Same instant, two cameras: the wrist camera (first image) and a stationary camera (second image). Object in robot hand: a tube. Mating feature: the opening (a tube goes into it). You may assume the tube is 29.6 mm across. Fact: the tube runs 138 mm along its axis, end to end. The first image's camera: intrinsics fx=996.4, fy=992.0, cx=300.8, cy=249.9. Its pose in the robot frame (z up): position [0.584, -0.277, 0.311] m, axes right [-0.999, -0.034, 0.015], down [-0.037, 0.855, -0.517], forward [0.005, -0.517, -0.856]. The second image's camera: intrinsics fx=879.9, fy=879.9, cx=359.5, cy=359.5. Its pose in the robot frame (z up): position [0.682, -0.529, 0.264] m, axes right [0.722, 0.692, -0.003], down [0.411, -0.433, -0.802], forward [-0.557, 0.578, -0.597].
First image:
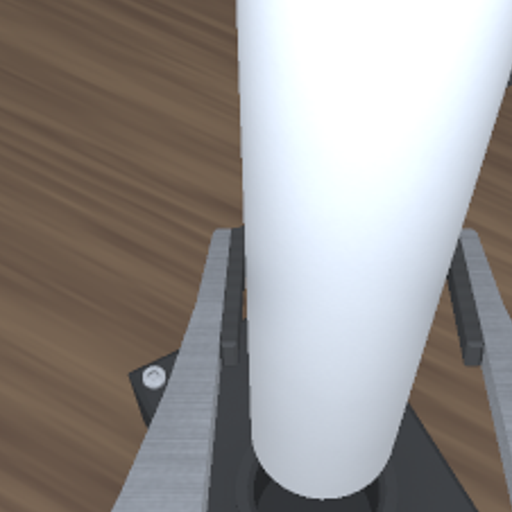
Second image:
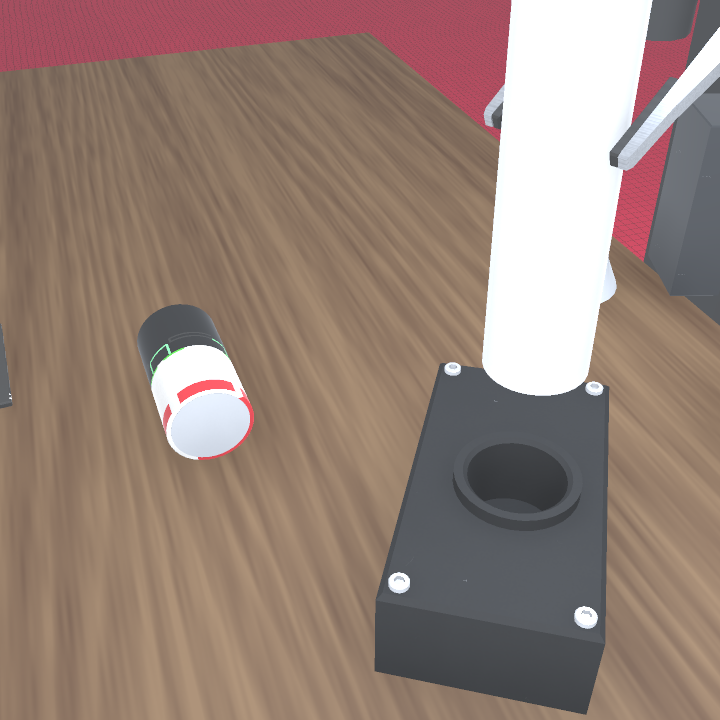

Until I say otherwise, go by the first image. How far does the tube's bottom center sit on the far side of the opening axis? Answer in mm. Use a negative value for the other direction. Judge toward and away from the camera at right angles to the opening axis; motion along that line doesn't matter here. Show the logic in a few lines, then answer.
The first image: bottom at [322, 428], opening at [316, 487]
The second image: bottom at [535, 362], opening at [517, 473]
Let g be the gap along the axis, d the offset away from the first image's camera, and s the offset to the right in the first image
s ≈ 0.1 mm
In the first image it looks 11.9 mm out along the axis: 0.3 g + 0.95 d = 11.9
In the second image it looks 31.4 mm out along the axis: 0.73 g - 0.57 d + 0.38 s = 31.4
Solving: g = 42.3 mm, d = -0.8 mm
Answer: -0.8
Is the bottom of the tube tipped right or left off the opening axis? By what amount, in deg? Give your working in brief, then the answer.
Bottom at [322, 428]
50 mm back along its center line: [337, 318]
If it were straight, that would be at [332, 318]
The difference has a component of 4.6 px right
At about 6.1 px/mm, that's 4.6 / 6.1 = 0.8 mm
Its rear end leans asin(0.8 / 50) = 1° that way, so its bottom points left
Answer: 1 degree left
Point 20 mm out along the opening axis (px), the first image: [319, 460]
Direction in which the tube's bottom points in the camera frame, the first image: [-0.03, 0.52, 0.86]
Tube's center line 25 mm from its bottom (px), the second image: [544, 286]
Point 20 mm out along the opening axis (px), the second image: [524, 424]
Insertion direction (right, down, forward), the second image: [0.00, 0.80, 0.60]
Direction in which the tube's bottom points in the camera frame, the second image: [0.02, 0.81, 0.59]
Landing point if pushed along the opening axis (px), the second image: [519, 471]
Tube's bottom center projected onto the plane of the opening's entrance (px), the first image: [316, 491]
